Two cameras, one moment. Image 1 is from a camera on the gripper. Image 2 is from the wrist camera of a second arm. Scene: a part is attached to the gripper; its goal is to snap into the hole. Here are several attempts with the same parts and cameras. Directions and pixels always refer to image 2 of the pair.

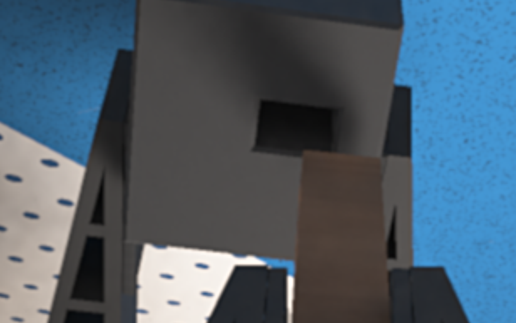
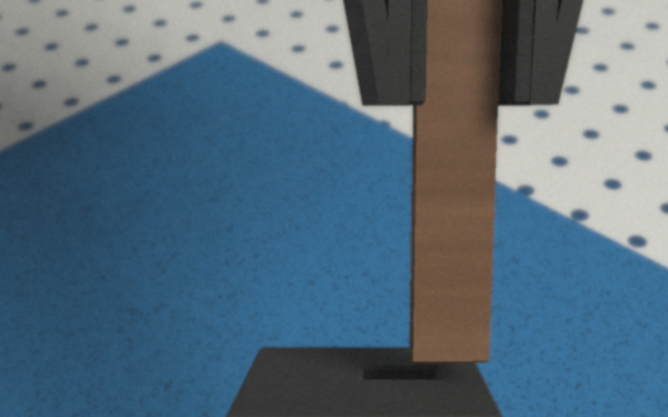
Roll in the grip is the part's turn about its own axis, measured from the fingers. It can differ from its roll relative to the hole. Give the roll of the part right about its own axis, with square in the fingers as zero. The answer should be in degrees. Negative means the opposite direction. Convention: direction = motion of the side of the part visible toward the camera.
-6

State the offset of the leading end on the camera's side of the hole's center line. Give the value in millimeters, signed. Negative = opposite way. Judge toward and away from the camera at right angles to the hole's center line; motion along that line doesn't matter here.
3.7

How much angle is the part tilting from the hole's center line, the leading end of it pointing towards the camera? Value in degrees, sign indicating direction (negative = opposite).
0

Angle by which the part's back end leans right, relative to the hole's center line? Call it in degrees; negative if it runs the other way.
0

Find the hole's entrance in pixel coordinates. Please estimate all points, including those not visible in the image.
[400, 372]

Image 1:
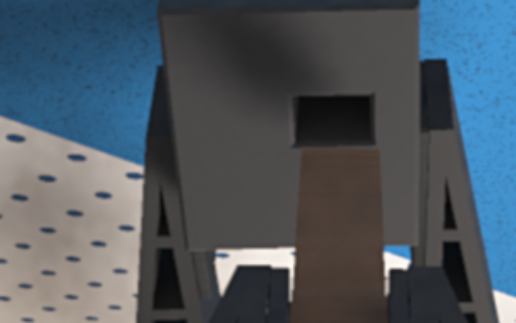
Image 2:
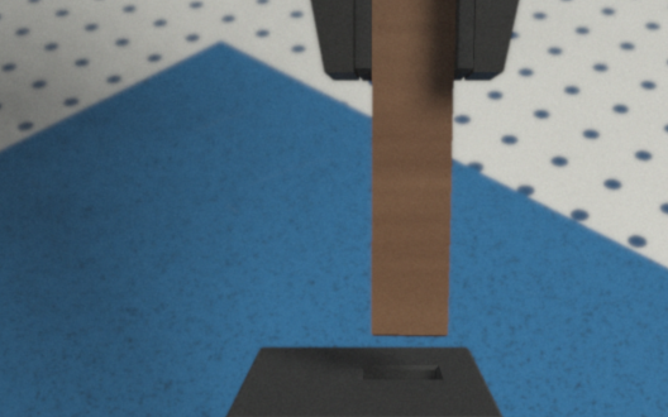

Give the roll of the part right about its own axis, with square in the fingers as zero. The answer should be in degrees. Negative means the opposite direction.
0

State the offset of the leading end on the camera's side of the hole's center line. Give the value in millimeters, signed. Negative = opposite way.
3.6

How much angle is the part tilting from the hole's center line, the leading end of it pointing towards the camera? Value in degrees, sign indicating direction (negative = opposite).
0

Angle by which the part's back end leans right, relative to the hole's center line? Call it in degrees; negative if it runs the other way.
0

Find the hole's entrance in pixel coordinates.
[400, 372]

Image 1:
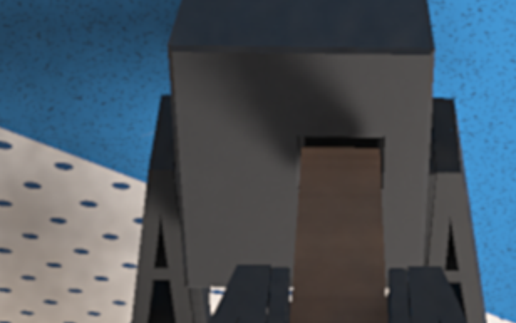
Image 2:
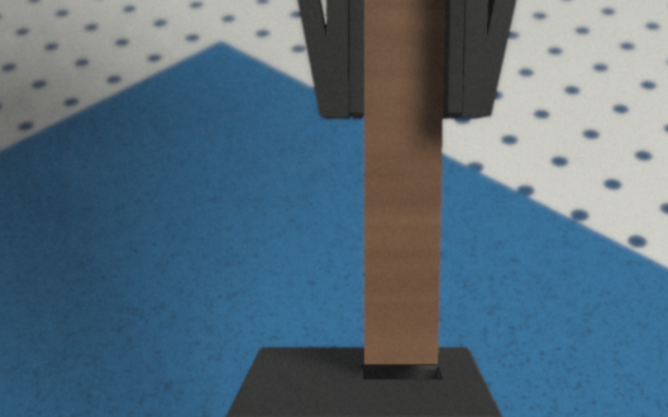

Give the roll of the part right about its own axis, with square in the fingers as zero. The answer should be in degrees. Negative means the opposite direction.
0

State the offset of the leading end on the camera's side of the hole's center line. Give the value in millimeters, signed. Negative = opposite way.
0.0

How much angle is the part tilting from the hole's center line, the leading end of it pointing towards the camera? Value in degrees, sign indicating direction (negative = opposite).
0

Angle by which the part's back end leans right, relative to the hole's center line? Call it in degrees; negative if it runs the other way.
0

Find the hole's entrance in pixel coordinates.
[400, 372]

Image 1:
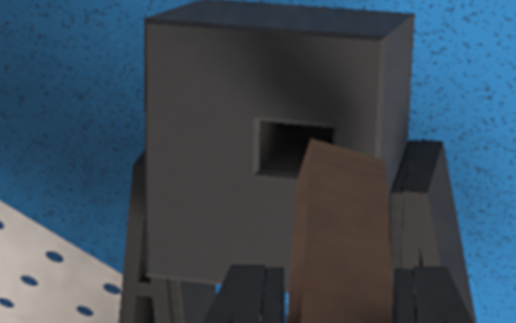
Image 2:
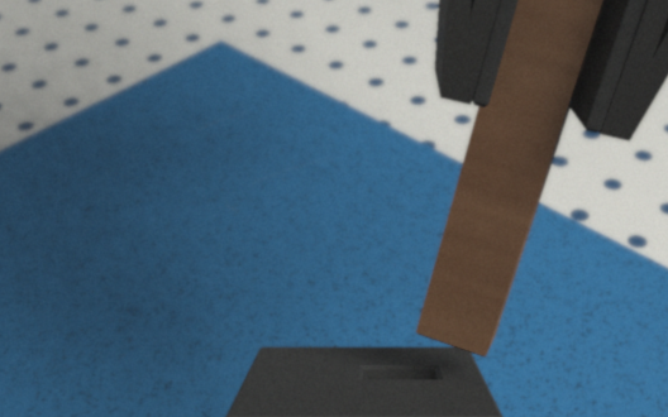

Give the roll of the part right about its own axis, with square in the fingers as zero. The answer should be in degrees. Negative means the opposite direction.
-17

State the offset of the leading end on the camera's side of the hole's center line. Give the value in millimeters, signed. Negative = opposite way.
0.1

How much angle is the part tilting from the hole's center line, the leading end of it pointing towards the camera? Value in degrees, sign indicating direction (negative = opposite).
-15

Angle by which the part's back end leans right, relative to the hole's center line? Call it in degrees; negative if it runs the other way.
13

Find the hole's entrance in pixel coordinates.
[400, 372]

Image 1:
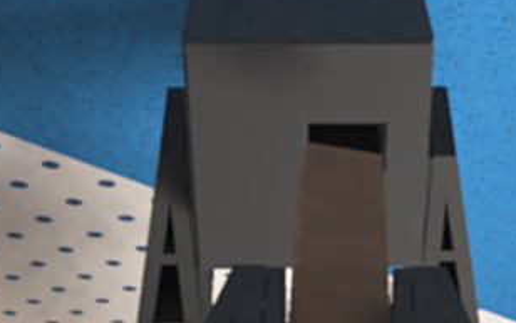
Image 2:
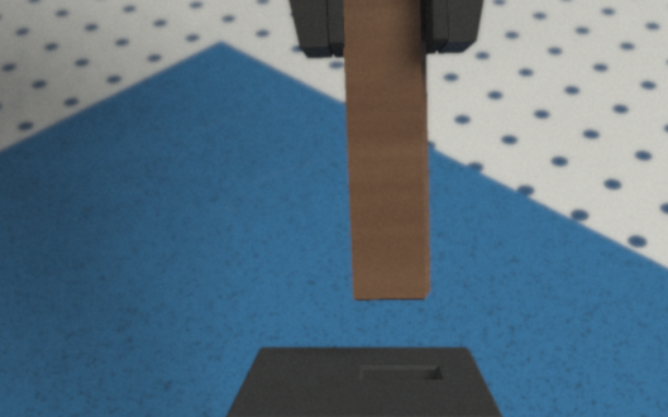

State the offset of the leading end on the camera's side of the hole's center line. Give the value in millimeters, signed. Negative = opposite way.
-2.4

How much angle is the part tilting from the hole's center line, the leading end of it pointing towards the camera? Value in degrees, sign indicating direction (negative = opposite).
0

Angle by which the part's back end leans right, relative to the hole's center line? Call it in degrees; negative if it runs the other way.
-2

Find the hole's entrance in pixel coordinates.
[400, 372]
